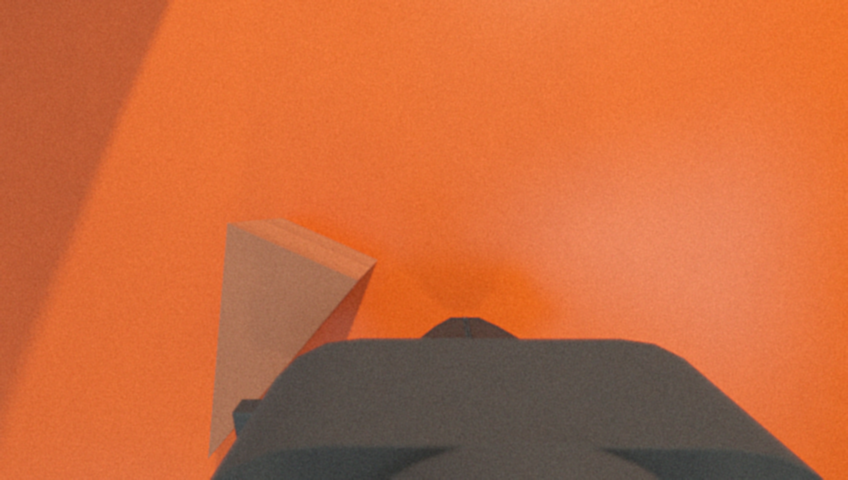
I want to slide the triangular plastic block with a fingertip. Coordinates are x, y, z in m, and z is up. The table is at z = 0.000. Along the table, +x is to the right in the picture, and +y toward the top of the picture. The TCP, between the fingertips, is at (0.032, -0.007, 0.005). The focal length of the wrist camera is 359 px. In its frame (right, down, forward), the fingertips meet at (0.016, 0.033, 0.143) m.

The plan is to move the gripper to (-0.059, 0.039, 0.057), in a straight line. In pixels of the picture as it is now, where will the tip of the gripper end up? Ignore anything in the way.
(119, 208)

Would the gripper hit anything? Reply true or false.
true
